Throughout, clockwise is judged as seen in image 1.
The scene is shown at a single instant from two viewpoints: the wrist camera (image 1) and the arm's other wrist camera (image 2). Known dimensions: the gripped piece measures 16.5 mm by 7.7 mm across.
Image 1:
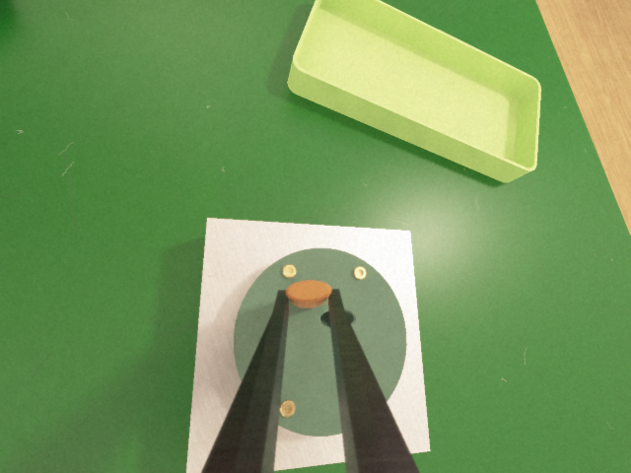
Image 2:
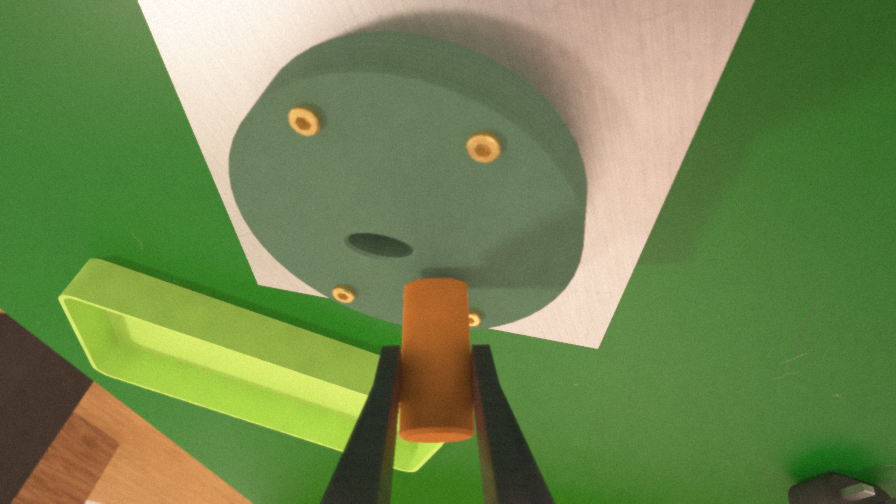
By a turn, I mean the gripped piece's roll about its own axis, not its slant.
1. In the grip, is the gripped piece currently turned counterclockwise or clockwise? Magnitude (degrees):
2° counterclockwise
